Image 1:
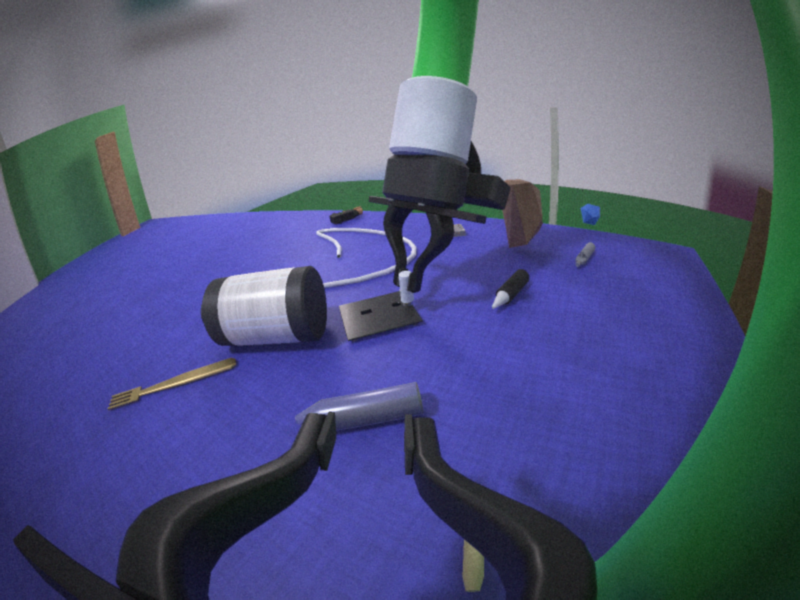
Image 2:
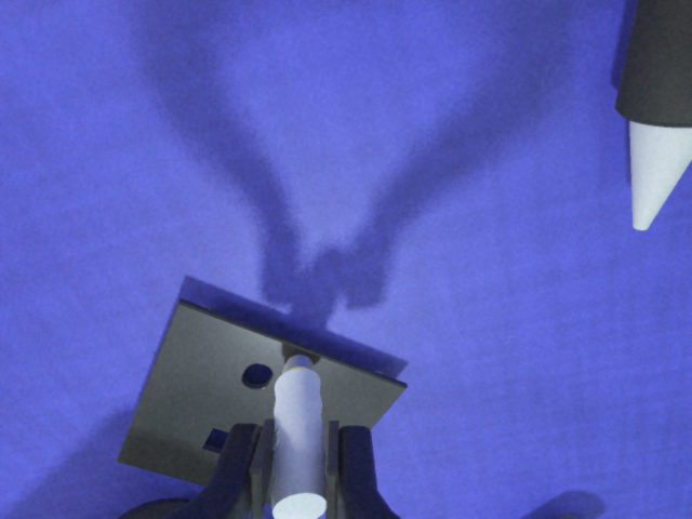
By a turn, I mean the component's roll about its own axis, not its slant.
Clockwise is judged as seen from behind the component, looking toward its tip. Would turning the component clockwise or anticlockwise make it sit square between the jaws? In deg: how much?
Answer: anticlockwise, 23°

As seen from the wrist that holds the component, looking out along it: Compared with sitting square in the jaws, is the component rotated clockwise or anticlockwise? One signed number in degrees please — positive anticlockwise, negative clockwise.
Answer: -23
